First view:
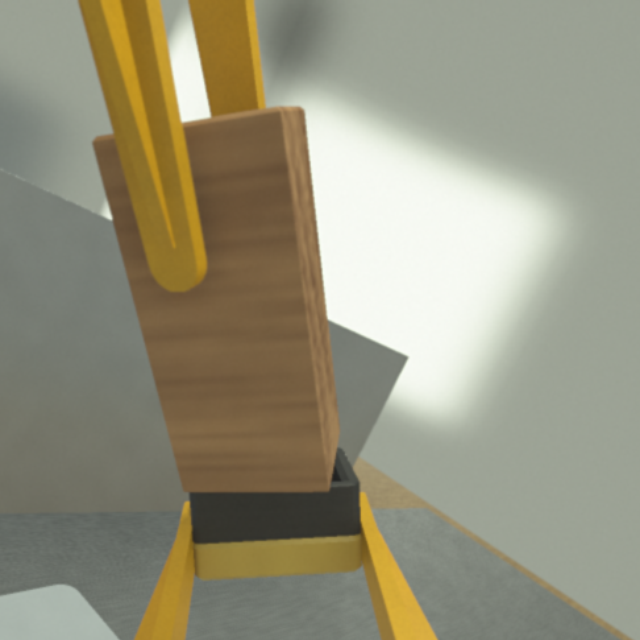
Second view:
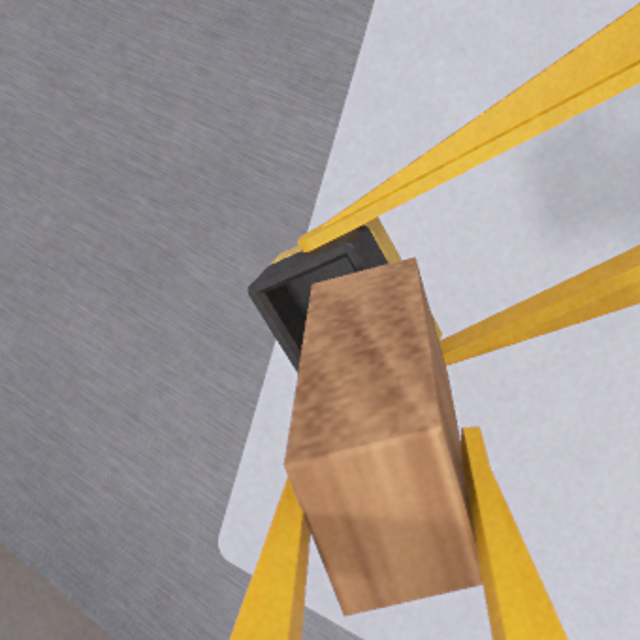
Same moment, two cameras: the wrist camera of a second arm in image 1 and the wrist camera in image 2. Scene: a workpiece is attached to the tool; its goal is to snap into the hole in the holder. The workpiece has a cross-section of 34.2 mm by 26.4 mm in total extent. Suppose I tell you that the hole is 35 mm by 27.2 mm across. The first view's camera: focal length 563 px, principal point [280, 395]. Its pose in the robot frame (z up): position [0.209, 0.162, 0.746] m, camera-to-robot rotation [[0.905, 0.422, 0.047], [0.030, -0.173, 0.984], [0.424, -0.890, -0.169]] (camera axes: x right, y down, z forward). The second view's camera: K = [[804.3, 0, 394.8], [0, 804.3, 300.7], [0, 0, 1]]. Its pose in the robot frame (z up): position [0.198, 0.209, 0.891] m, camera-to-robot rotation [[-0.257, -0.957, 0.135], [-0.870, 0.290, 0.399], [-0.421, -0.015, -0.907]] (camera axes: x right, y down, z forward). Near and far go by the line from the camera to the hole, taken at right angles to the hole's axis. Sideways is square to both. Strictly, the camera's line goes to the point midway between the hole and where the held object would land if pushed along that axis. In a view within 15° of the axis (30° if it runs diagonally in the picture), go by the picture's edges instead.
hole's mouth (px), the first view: [273, 467]
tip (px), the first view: [266, 462]
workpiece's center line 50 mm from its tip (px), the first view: [230, 260]
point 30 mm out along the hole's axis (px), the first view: [268, 359]
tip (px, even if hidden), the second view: [382, 329]
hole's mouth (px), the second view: [335, 332]
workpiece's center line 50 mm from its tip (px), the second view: [386, 440]
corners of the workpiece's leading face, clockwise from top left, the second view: [316, 284], [413, 259], [444, 371], [353, 394]
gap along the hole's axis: 6.4 mm
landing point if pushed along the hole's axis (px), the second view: [388, 317]
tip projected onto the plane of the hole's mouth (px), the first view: [267, 486]
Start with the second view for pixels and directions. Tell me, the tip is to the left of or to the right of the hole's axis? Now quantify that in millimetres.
right, 9.9 mm
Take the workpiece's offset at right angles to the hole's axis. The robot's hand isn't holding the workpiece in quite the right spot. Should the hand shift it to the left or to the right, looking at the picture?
It should shift it to the left.
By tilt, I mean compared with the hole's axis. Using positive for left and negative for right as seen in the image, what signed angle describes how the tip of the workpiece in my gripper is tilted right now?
13.2°
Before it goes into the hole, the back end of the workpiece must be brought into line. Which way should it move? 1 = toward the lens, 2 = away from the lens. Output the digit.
2
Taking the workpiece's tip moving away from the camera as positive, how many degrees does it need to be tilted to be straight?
-10.2°
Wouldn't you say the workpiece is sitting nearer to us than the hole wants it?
Yes
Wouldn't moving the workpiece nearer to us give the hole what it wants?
No
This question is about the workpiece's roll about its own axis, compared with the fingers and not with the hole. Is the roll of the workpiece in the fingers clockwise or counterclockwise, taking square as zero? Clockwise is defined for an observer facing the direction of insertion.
counterclockwise
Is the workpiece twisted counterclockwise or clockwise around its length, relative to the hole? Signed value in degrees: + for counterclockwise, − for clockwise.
-13.9
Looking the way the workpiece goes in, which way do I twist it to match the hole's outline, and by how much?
Counterclockwise, 13.9°
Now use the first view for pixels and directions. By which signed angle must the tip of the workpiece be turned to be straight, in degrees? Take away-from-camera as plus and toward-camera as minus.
-15.6°
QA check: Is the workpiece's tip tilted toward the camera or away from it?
The tip is tilted 15.6° away from the camera.
